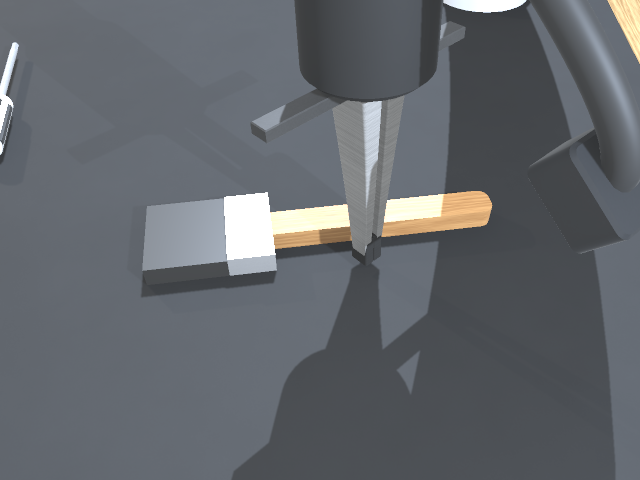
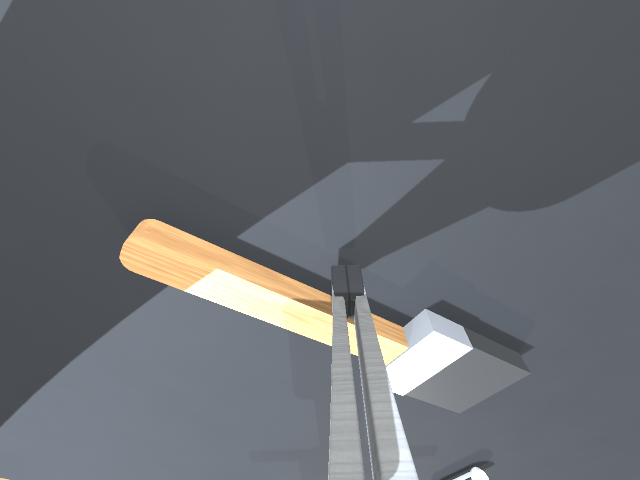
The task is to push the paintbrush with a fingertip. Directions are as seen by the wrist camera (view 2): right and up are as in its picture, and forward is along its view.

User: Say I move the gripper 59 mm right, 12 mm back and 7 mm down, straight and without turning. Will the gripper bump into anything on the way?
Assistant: No.
